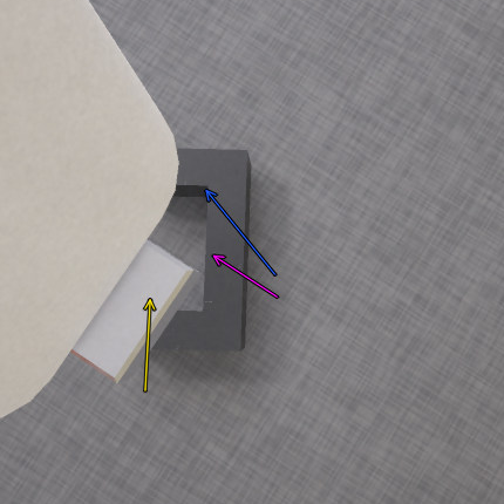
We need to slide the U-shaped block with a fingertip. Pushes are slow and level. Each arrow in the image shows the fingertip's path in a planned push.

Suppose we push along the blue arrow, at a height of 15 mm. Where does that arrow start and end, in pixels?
From [275, 274] to [206, 190]

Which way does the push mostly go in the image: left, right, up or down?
up

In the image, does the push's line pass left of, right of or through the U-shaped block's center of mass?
Right of it

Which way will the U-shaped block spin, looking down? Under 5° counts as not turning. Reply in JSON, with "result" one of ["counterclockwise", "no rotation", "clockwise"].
{"result": "counterclockwise"}
